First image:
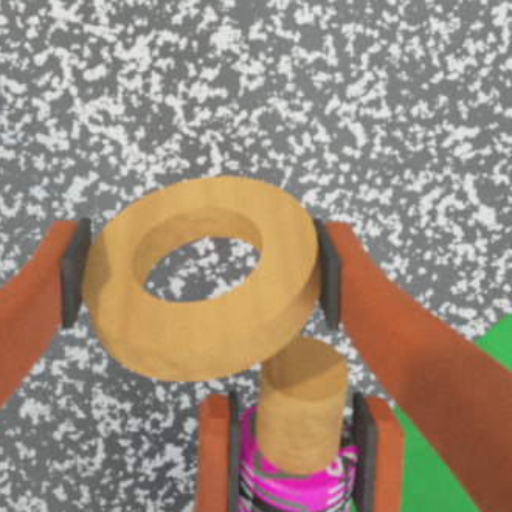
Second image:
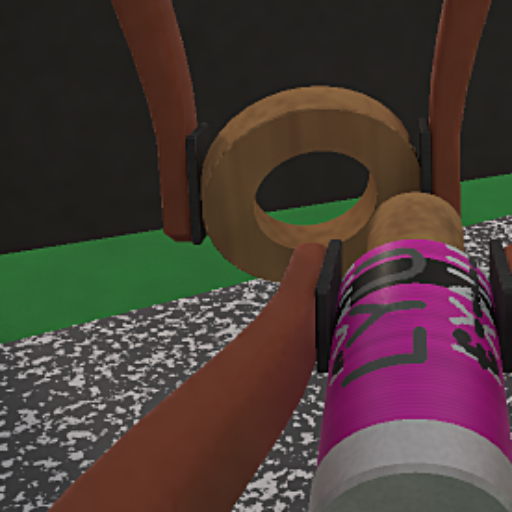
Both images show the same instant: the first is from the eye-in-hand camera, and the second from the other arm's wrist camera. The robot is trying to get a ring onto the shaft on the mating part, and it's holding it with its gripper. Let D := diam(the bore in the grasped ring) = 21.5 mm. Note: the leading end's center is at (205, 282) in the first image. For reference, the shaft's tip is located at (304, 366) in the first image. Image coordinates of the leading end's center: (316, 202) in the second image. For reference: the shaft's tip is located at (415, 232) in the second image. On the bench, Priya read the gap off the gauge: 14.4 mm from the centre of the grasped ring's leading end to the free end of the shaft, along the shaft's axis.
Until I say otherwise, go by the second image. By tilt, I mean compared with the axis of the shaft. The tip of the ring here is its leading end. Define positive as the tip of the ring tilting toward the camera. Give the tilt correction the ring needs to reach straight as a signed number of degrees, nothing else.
5
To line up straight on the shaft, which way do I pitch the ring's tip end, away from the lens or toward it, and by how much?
Toward the lens, 5°
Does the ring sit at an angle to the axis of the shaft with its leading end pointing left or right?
Right
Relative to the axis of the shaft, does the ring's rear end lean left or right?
Left
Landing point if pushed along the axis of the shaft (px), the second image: (306, 251)
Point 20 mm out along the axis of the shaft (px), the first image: (315, 269)
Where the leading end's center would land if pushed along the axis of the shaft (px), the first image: (202, 349)
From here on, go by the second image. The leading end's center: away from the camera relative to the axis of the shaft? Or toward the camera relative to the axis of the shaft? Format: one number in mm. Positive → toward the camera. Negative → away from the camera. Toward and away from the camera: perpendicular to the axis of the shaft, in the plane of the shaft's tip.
-5
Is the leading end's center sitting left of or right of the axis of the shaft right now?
Left
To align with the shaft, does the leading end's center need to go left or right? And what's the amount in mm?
17 mm right
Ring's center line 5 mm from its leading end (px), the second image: (312, 184)
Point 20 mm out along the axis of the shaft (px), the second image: (415, 167)
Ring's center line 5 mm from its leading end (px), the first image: (199, 259)
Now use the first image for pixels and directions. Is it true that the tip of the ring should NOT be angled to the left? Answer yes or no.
no
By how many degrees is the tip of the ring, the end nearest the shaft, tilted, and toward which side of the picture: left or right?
13° to the right
